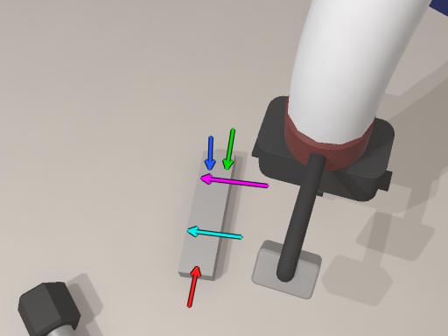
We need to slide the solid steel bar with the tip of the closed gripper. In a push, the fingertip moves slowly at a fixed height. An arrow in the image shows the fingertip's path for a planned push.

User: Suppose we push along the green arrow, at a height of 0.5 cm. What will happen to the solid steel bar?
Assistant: It slides along with almost no turn.
